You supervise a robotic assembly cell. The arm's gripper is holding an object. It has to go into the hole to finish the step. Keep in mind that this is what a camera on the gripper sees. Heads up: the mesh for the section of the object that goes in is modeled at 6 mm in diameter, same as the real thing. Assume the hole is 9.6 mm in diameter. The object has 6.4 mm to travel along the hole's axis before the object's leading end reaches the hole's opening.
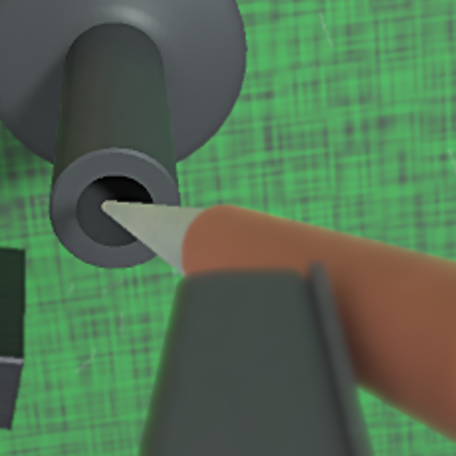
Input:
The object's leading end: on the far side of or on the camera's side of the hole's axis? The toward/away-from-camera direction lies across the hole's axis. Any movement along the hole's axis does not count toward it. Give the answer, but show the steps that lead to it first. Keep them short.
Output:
Tip at (107, 206), hole at (115, 211)
Gap along the axis ≈ 6.4 mm
Pushed straight in, it lands at (107, 176)
Its miss has a component of 34.7 px towards the camera
Scale that way ≈ 7.55 px/mm
Offset = 34.7 / 7.55 = 4.6 mm
Final answer: Camera's side
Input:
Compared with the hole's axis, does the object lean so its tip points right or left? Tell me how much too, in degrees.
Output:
Left, 13 deg
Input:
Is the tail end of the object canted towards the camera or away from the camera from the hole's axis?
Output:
Towards
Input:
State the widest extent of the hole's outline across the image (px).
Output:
79 px
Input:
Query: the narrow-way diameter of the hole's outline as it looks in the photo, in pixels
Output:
71 px
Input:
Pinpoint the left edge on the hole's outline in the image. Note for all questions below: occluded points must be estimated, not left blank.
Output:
(75, 211)
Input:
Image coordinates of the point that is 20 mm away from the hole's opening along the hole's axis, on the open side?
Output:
(116, 324)
